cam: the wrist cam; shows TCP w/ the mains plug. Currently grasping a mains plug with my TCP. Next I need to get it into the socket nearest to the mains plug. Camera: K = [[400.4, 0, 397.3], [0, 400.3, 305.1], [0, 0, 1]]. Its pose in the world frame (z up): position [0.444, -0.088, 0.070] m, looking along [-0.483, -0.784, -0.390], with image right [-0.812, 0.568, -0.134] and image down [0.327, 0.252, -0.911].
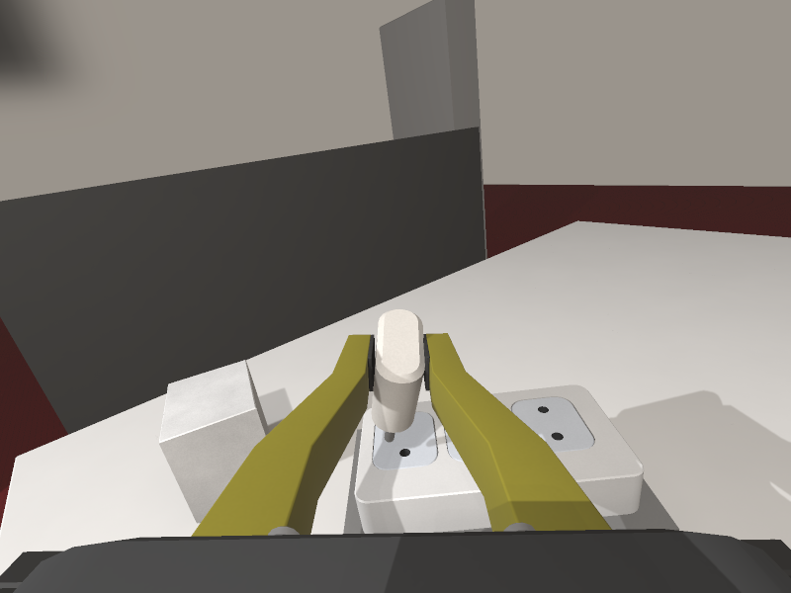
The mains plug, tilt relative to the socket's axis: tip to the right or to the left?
Left
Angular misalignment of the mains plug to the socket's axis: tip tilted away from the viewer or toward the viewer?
Away
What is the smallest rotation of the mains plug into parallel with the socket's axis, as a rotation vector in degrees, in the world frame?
[23, -1, 0]
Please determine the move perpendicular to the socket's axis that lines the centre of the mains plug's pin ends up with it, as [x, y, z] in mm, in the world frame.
[-6.1, 0.1, 0.0]
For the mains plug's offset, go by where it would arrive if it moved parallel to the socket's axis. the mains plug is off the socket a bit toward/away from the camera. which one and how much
toward, 2.8 mm
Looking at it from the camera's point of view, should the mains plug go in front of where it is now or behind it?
behind
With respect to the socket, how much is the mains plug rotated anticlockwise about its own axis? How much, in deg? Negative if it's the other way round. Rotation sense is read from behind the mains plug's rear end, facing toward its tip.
-1
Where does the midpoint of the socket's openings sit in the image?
[404, 438]
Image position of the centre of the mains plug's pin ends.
[389, 419]
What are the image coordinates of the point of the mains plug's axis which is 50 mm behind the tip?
[400, 346]
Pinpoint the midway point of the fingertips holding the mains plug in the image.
[398, 349]
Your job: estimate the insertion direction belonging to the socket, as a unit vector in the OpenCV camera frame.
[0.13, 0.91, 0.39]
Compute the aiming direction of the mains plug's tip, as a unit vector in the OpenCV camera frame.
[-0.09, 0.74, 0.67]
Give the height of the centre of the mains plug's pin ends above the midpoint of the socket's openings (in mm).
14.8 mm
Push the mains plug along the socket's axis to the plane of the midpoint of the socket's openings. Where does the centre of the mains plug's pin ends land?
[394, 444]
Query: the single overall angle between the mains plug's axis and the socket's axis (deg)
23°
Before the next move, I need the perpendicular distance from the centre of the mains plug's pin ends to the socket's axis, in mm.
6.1 mm
